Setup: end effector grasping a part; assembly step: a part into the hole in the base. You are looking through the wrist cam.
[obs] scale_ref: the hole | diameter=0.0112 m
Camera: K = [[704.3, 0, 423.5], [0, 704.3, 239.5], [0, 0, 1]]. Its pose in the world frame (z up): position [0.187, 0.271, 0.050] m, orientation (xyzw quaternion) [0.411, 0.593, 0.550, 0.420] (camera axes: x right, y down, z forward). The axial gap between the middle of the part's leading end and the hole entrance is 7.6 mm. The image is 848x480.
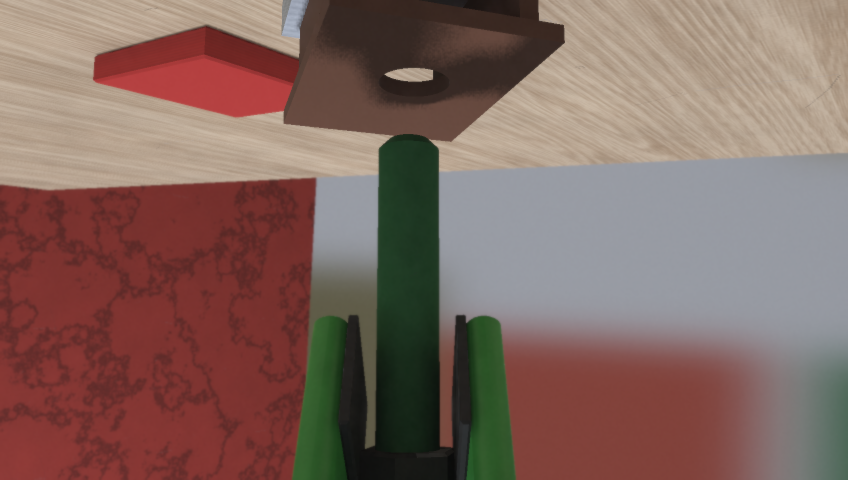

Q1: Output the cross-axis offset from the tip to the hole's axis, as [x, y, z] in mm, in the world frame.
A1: [-5.5, -0.8, -0.8]
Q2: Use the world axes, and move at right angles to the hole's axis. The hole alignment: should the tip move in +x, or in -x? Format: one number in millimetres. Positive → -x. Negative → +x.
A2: +5
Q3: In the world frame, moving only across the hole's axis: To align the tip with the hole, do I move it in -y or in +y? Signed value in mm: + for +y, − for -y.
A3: -1
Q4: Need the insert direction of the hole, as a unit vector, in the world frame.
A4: [0.15, 0.00, -0.99]
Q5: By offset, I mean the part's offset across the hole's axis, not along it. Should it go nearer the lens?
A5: Yes
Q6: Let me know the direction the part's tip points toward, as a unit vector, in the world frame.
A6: [0.15, 0.00, -0.99]
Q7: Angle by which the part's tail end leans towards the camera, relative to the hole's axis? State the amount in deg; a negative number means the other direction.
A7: 0
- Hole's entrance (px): (414, 83)
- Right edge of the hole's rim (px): (449, 83)
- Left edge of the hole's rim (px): (378, 82)
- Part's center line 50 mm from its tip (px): (407, 459)
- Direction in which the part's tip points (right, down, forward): [0.00, -0.98, 0.18]
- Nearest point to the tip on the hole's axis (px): (414, 129)
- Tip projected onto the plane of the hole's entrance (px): (409, 96)
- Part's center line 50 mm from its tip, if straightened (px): (407, 459)
